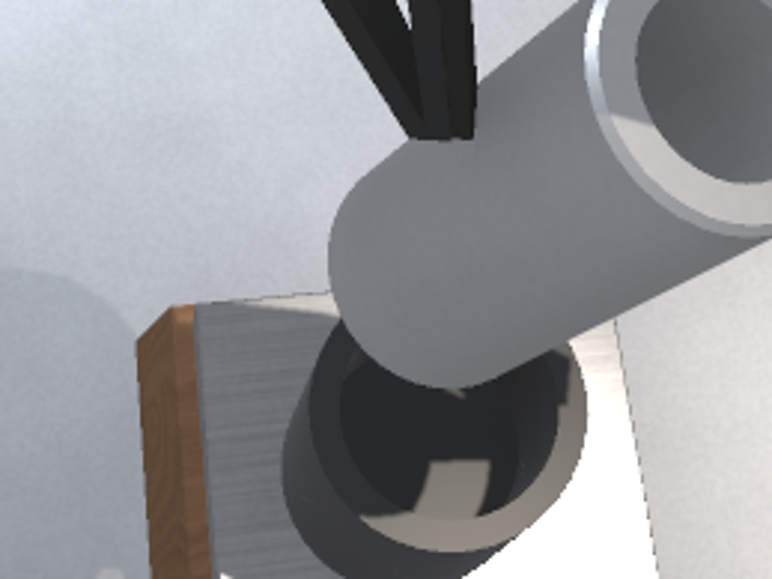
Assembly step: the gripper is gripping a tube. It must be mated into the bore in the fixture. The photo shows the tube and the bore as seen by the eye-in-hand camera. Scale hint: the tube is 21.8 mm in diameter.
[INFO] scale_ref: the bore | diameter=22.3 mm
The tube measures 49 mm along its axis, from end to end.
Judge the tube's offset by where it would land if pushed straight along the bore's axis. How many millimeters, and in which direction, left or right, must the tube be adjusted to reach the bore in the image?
5.1 mm, right
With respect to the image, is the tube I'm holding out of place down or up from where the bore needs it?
up
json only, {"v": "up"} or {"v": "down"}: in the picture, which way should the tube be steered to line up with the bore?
{"v": "down"}
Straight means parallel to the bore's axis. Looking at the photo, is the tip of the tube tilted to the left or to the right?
To the left.
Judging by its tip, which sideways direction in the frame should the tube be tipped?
Right
